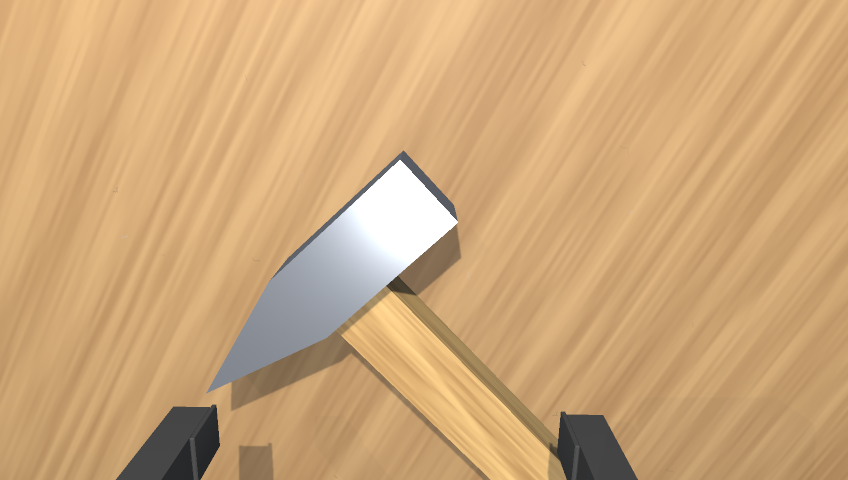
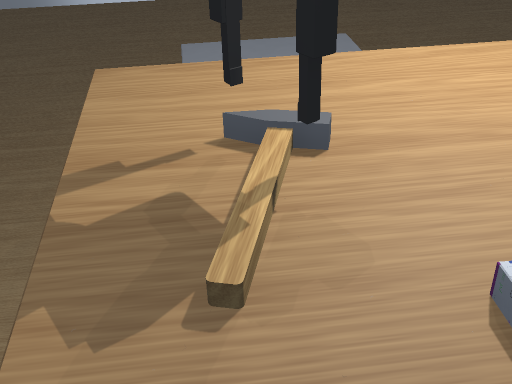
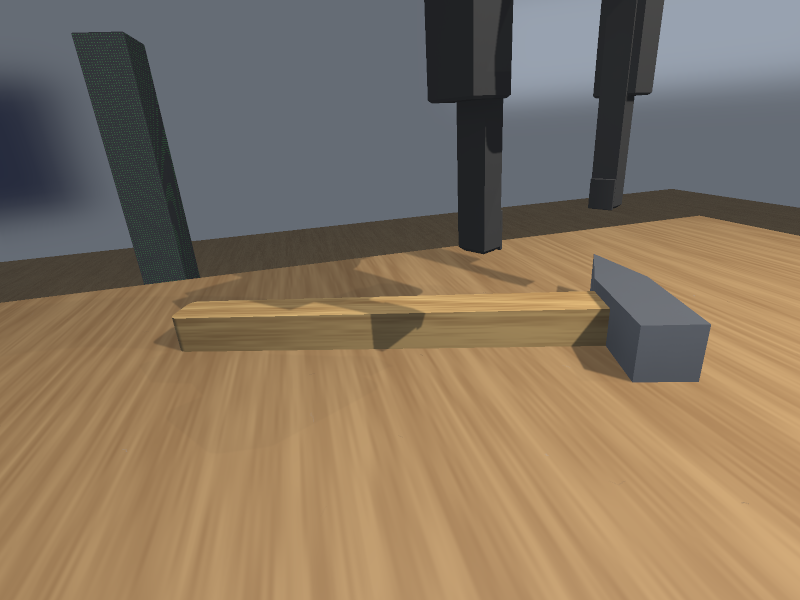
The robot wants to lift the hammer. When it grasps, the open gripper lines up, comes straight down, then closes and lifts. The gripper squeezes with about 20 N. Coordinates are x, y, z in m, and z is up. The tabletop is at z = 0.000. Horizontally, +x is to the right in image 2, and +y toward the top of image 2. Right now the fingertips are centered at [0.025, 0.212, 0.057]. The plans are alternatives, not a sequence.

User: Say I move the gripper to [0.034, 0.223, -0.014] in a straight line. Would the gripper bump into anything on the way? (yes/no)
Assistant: yes

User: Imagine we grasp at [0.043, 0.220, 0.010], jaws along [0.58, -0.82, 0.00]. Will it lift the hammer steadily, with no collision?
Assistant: No.

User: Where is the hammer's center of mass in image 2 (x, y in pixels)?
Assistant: [283, 136]

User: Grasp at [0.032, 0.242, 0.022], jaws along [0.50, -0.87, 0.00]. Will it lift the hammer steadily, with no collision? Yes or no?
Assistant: Yes

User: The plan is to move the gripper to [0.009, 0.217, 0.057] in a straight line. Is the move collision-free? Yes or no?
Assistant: Yes
